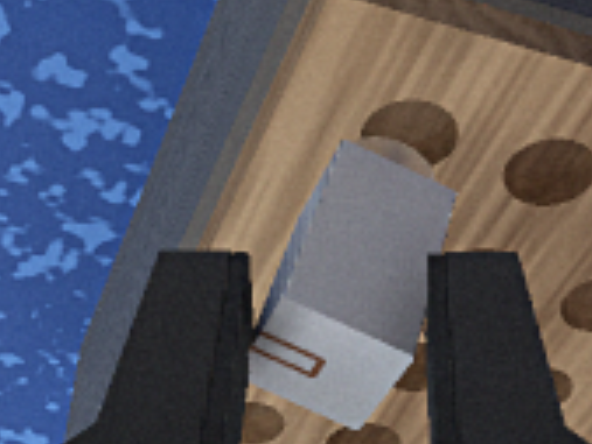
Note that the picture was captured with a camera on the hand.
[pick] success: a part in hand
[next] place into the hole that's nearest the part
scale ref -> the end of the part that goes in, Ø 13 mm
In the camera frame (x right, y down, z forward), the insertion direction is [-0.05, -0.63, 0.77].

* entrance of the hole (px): [409, 136]
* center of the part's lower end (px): [385, 174]
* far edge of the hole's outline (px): [412, 171]
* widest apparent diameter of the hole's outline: 99 px
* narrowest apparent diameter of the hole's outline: 71 px
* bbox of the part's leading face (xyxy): [337, 137, 434, 209]
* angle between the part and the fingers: 15°
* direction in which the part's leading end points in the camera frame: [0.23, -0.60, 0.76]
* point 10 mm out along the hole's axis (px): [415, 191]
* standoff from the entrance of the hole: 11 mm
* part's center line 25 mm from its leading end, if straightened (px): [399, 341]
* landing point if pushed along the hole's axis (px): [380, 115]

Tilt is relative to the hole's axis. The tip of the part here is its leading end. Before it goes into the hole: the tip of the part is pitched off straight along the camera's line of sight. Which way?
Away from the lens

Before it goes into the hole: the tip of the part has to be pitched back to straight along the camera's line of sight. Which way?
Toward the lens

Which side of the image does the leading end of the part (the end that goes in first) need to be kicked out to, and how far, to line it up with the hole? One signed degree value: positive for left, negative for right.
16°

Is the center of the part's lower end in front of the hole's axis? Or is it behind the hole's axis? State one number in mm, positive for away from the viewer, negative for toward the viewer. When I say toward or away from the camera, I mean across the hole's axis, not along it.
-4

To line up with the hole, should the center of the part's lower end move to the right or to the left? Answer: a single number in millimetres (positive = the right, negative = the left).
3

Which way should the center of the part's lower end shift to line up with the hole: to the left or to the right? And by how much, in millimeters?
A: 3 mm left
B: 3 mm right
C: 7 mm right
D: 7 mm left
B
